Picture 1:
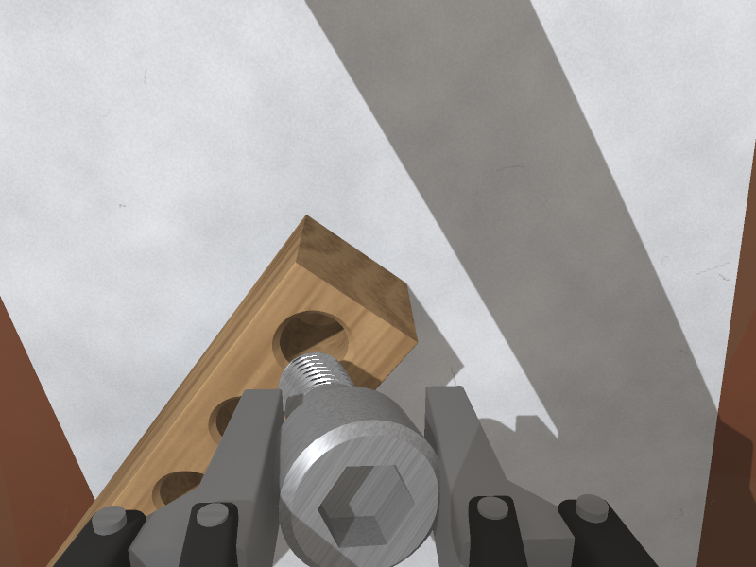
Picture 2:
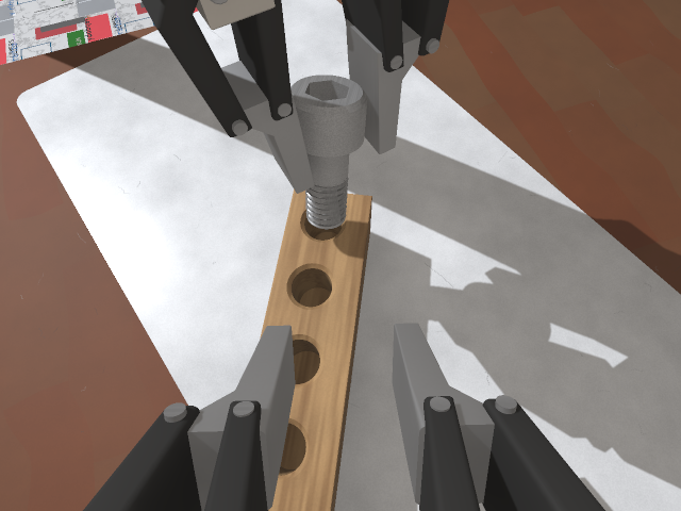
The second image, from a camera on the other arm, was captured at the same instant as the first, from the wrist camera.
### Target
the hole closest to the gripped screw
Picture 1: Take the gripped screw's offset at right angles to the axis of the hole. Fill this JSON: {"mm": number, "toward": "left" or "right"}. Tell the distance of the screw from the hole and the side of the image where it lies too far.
{"mm": 0.9, "toward": "right"}
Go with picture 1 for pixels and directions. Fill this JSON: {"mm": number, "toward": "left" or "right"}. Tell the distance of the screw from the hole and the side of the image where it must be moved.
{"mm": 0.9, "toward": "left"}
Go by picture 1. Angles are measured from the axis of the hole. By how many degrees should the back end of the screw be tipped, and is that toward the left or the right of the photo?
11°, toward the left.
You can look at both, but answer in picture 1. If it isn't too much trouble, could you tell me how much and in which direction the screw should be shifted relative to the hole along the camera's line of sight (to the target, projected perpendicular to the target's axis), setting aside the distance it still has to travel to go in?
4.8 mm toward the camera
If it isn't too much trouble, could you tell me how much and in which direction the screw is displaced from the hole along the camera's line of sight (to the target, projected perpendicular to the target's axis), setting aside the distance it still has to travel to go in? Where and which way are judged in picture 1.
4.8 mm away from the camera
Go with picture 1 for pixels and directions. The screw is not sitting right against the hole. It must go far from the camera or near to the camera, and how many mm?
Near to the camera, by 4.8 mm.
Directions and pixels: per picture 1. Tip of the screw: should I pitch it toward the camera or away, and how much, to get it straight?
Toward, 16°
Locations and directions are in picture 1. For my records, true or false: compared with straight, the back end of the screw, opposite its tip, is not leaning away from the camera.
True
